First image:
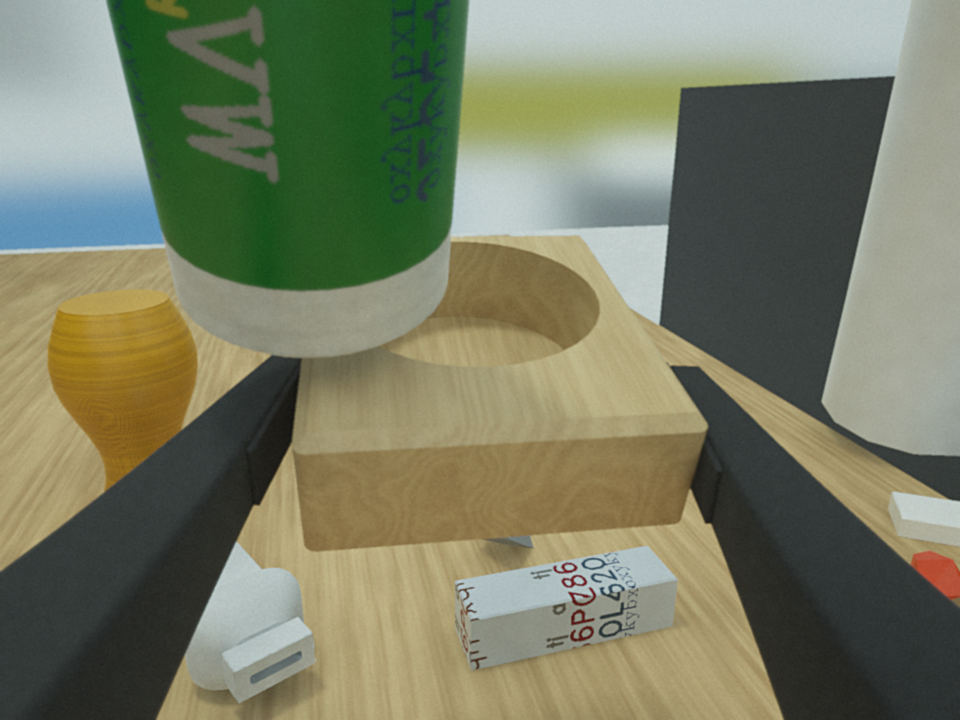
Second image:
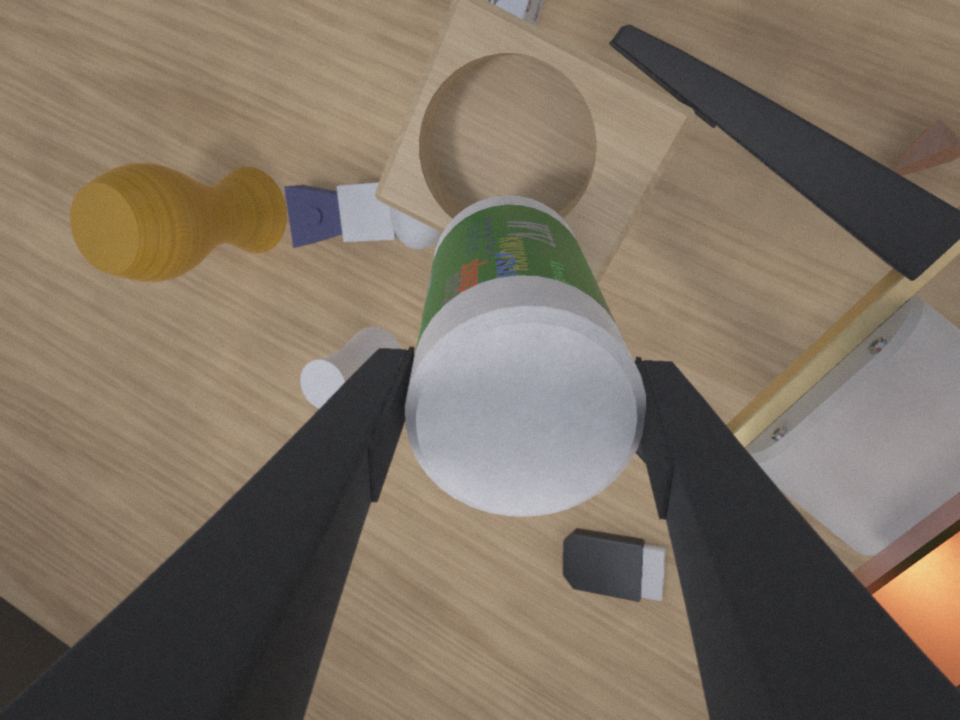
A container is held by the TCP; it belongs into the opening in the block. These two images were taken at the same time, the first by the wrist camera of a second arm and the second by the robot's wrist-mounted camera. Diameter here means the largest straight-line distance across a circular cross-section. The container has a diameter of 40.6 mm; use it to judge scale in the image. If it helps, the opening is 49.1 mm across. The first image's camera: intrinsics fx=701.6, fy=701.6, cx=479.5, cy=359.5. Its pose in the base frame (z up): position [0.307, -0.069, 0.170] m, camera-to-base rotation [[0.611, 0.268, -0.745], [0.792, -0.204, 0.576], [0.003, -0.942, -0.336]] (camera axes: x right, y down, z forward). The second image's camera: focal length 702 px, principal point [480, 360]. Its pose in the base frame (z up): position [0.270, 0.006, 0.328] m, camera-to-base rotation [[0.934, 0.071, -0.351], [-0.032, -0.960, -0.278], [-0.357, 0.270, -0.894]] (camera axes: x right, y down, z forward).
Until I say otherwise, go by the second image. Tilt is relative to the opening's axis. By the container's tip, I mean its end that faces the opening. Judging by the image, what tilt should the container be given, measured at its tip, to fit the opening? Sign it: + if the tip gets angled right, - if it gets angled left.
9°
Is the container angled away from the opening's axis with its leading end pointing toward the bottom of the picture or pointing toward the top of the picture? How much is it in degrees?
up, 3 degrees
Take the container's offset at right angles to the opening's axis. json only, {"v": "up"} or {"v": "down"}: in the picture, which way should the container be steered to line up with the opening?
{"v": "up"}
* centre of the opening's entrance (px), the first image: [468, 294]
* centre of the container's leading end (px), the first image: [317, 279]
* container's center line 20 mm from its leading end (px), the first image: [308, 160]
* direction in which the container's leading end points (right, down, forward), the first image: [-0.09, 0.74, 0.66]
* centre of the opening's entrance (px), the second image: [506, 150]
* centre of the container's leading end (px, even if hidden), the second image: [506, 267]
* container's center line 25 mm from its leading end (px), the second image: [510, 299]
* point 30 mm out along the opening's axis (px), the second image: [491, 163]
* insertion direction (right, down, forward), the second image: [0.15, -0.38, 0.92]
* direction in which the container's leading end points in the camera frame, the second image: [0.00, -0.42, 0.91]
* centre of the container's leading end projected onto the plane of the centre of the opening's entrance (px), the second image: [511, 258]
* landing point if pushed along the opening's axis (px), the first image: [322, 339]
